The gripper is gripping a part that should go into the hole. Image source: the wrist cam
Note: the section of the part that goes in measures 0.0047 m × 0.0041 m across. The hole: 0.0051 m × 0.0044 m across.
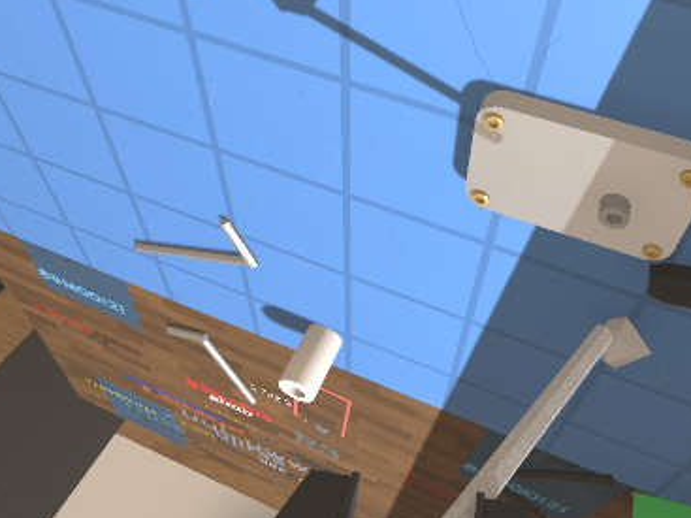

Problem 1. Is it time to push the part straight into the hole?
Not yet. Swing the part's back end 20.8° to the right and 20.3° further from the camera, pivoting on its tip. Move the part 1 mm to the left and 4 mm further from the camera. Then guide it straight in.
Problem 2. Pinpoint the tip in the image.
x=604, y=332
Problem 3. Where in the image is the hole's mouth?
x=613, y=219
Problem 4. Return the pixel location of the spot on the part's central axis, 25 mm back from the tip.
x=549, y=404
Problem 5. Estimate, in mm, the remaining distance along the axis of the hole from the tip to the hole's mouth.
36 mm
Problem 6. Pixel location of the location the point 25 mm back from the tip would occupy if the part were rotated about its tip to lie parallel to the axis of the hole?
x=591, y=453
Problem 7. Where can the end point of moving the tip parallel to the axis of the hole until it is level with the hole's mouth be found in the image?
x=617, y=211
